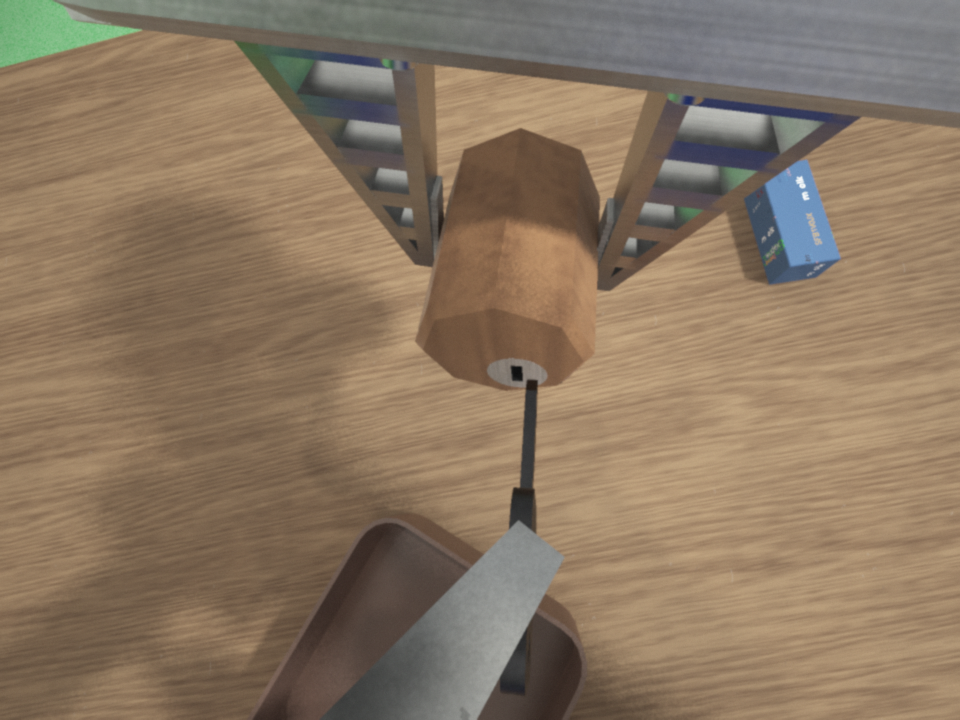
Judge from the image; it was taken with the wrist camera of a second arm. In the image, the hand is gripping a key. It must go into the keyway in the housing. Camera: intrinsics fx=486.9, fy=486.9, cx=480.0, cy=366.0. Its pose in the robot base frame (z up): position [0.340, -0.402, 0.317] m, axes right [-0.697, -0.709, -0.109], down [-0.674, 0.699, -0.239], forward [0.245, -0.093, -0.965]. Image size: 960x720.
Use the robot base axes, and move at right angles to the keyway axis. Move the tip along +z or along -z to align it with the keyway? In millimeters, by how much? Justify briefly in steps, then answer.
Move right ≈ -3.1 mm, along [-0.79, -0.62, -0.05]
Move to the far side ≈ 12.2 mm, along [-0.12, 0.23, -0.97]
z: -3.1 × -0.05 + 12.2 × -0.97 = -11.7 mm
Final answer: 11.7 mm -z
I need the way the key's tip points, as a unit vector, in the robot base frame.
[0.64, -0.73, -0.23]
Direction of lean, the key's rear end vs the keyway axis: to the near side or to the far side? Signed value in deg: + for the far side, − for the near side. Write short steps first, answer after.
If it were straight, the key would be seen about 63° from end-on
It's seen about 65° from end-on
Its rear end leans 65 - 63 = 2° to the far side, so its tip points to the near side
Final answer: 2
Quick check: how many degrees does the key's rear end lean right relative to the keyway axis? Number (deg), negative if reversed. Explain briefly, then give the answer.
Tip at [532, 381]
30 mm back along its center line: [522, 567]
If it were straight, that would be at [514, 565]
The difference has a component of 9.1 px right
At about 6.91 px/mm, that's 9.1 / 6.91 = 1.3 mm
Its rear end leans asin(1.3 / 30) = 2° that way, so its tip points left
Final answer: 2
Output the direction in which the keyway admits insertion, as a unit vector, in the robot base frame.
[0.61, -0.75, -0.25]
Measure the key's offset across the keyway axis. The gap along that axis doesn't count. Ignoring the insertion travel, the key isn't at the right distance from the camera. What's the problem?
It's too close to the camera.
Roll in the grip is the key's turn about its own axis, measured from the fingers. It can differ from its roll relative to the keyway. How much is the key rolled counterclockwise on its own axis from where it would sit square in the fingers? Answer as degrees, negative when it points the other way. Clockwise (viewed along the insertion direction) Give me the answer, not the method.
4
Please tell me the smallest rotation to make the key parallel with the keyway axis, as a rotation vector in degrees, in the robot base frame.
[1, 2, -2]
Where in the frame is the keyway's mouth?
[516, 373]
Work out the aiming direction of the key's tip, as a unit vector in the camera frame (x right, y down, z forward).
[0.09, -0.89, 0.44]
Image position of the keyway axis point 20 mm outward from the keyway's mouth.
[505, 469]
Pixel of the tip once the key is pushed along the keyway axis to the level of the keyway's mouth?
[536, 344]
